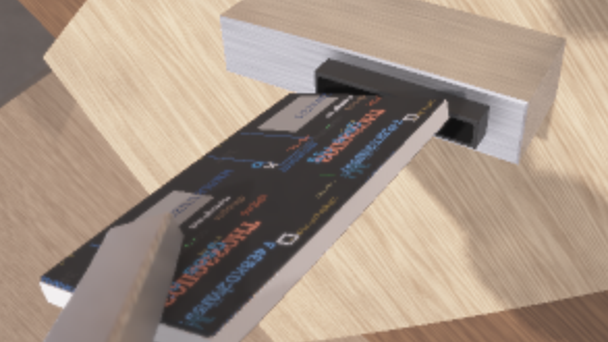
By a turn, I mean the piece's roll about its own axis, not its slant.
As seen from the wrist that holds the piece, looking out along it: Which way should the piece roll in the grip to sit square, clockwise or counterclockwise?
Counterclockwise

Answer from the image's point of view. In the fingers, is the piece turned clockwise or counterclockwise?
Clockwise
